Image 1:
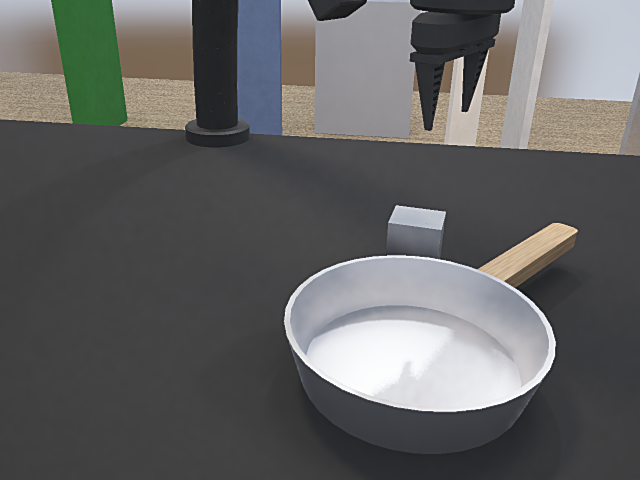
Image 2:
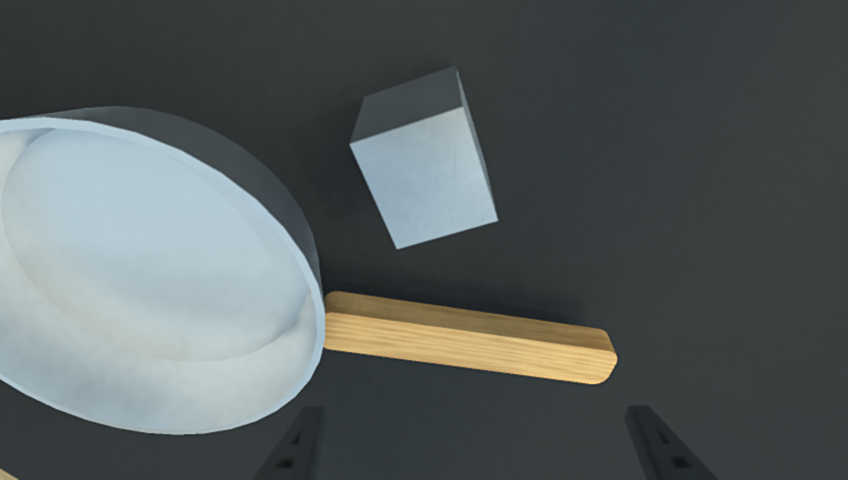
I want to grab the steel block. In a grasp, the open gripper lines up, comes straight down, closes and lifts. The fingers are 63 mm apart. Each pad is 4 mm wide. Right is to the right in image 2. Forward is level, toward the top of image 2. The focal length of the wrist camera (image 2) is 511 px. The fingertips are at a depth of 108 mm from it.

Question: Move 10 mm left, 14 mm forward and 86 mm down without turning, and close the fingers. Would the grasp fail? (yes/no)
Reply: no

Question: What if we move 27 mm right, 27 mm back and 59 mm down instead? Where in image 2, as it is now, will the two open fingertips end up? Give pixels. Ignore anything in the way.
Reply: (443, 318) and (631, 318)

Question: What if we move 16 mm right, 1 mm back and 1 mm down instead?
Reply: (403, 413) and (699, 413)

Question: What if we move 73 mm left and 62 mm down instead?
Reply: (124, 246) and (325, 246)

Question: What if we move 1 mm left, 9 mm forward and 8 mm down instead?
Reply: (325, 352) and (618, 351)

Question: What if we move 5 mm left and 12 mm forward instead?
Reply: (295, 374) and (612, 374)

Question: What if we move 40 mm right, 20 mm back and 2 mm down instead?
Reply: (506, 460) and (775, 460)
